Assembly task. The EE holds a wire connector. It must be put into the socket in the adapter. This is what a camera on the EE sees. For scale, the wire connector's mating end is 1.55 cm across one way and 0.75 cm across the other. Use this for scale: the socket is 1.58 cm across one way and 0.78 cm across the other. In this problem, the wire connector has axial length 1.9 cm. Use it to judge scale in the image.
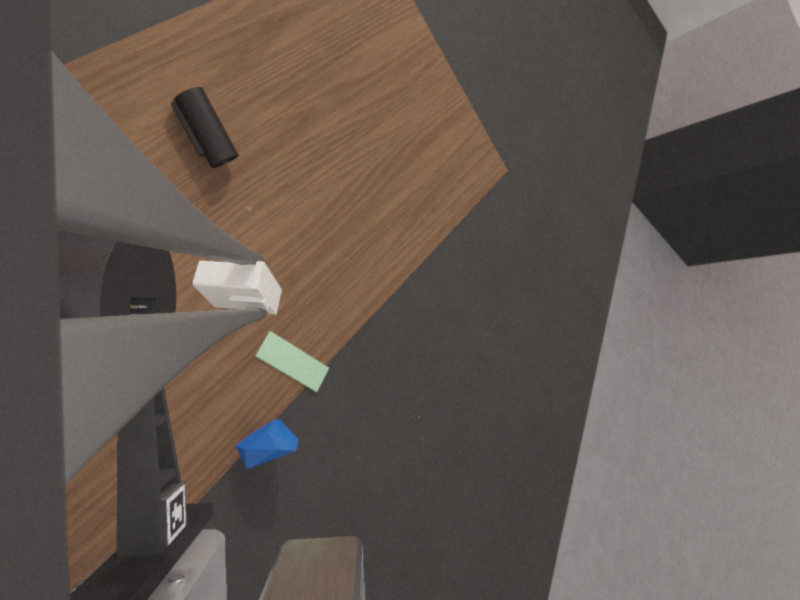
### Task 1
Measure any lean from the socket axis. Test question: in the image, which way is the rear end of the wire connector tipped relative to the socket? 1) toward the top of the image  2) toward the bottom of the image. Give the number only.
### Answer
2
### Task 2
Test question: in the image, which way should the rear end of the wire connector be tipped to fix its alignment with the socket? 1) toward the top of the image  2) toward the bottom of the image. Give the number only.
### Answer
1
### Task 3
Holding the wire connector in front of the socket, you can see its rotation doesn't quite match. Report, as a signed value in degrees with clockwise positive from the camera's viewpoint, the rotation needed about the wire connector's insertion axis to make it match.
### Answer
-24 degrees
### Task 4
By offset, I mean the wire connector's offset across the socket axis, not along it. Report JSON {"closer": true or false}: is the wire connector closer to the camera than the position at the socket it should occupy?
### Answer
{"closer": true}
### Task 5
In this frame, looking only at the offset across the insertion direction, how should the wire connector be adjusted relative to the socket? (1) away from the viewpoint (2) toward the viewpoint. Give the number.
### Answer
1
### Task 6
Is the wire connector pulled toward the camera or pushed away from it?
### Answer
pulled
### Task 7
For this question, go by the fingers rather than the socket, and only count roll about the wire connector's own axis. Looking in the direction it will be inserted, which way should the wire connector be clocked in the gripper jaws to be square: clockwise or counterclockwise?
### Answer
Counterclockwise
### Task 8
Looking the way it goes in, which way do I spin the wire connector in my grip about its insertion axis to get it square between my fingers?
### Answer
Counterclockwise
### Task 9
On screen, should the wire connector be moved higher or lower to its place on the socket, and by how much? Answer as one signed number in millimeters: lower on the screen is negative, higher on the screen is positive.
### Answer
-8.3 mm
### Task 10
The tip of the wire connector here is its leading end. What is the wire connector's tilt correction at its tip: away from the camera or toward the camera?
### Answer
The tip needs 8° toward the camera.
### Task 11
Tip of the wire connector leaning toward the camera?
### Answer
No
